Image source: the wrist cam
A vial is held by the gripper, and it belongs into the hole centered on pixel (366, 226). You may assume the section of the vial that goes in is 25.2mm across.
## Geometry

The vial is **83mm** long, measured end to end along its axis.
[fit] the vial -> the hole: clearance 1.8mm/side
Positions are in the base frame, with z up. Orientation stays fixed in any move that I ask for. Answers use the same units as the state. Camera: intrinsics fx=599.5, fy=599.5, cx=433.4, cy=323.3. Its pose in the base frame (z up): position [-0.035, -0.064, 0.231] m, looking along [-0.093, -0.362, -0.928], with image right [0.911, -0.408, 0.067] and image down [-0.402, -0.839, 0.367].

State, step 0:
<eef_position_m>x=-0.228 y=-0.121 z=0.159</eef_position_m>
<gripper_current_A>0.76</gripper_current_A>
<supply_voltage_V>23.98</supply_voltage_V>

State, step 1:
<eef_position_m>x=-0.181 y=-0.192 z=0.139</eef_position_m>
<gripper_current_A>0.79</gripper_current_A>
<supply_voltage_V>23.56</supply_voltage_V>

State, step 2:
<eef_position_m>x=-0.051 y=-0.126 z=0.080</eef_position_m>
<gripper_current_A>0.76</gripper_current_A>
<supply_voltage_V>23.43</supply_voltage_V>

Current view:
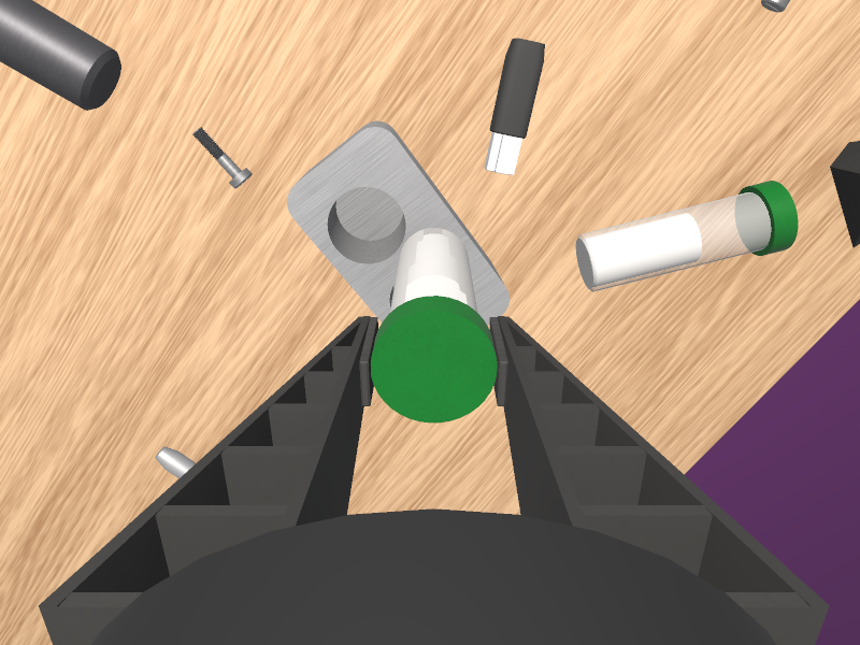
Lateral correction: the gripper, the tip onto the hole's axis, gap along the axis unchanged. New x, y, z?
x=-0.069 y=-0.106 z=0.080
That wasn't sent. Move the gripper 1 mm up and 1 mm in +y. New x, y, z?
x=-0.051 y=-0.125 z=0.081
